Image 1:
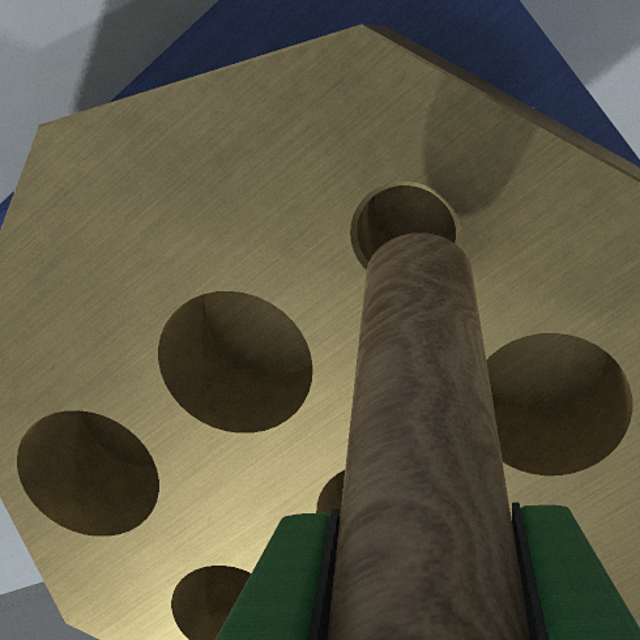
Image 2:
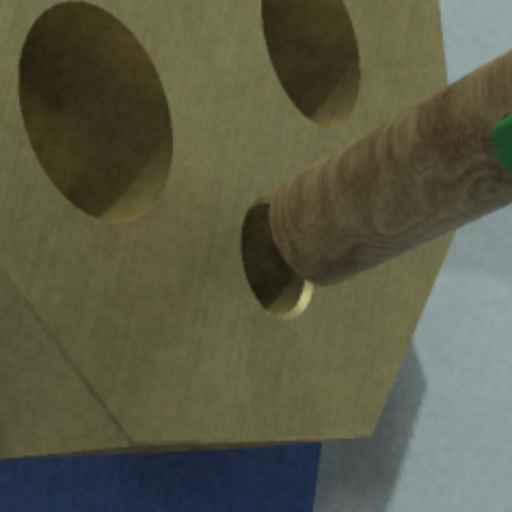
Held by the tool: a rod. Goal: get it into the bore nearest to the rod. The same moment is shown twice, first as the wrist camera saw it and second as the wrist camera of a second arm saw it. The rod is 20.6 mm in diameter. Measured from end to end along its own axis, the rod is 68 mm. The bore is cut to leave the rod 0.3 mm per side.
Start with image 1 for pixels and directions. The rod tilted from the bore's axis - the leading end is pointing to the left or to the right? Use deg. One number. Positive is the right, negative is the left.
-9
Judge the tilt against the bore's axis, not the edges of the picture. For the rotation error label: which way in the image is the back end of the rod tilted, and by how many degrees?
Right, 9°
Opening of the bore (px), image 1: (405, 235)
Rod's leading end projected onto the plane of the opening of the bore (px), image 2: (261, 244)
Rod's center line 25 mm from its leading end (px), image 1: (421, 371)
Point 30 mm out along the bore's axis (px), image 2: (424, 226)
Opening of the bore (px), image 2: (278, 257)
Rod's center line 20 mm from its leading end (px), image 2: (392, 190)
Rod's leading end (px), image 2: (308, 234)
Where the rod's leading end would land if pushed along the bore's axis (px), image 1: (423, 254)
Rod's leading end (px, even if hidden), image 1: (419, 274)
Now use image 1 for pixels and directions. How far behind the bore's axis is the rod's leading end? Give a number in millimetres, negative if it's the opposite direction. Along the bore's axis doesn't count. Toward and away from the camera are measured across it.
3
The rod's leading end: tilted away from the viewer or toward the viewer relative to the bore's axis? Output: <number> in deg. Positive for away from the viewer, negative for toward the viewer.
-12
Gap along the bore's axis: 10 mm
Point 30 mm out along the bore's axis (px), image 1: (384, 298)
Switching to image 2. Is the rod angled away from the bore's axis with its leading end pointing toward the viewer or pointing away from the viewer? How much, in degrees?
Away, 10 degrees
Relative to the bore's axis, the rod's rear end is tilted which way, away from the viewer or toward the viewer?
Toward
